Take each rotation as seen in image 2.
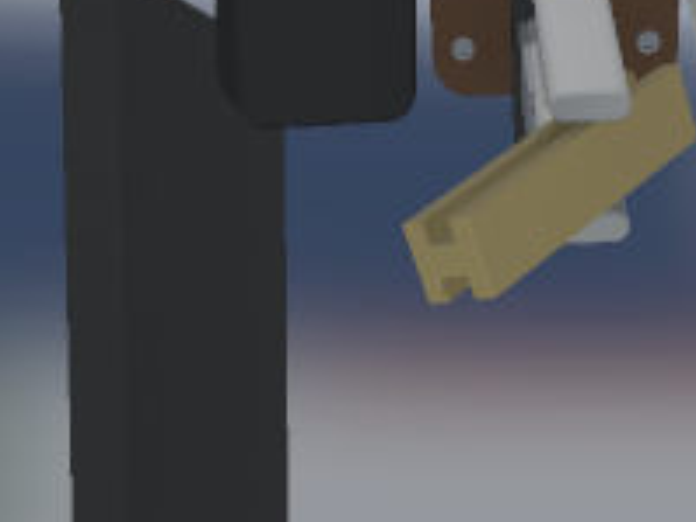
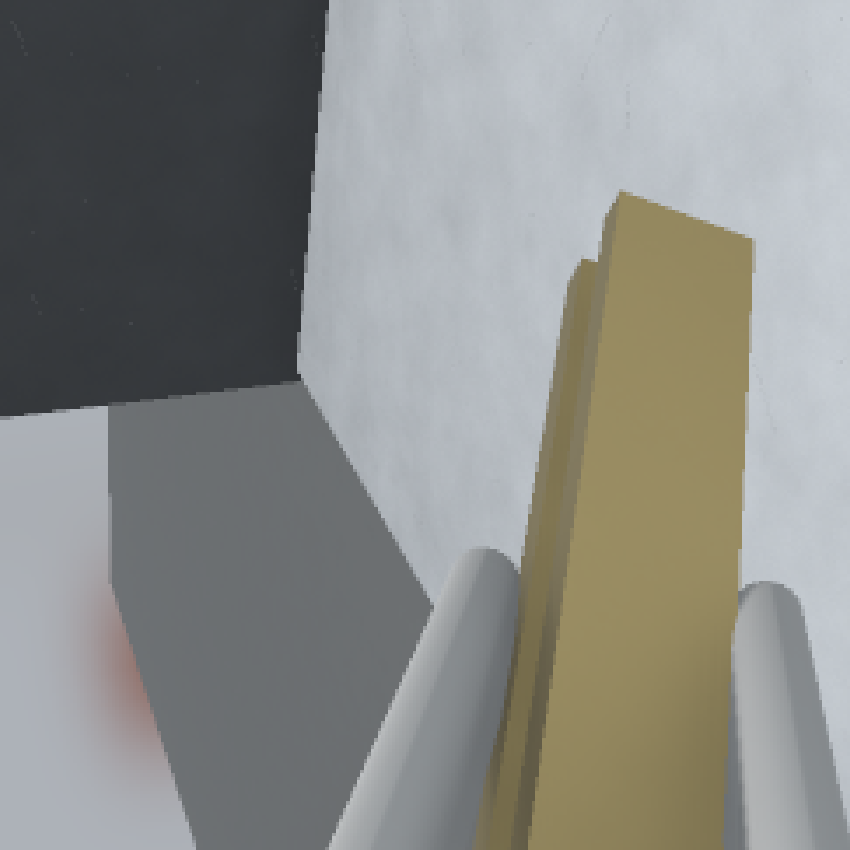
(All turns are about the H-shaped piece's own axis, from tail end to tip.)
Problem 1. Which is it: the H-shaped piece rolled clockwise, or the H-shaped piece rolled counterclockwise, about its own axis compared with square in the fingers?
Clockwise

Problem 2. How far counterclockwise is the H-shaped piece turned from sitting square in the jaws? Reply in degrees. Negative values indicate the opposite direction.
-19.9

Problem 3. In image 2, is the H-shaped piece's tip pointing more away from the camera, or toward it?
Away
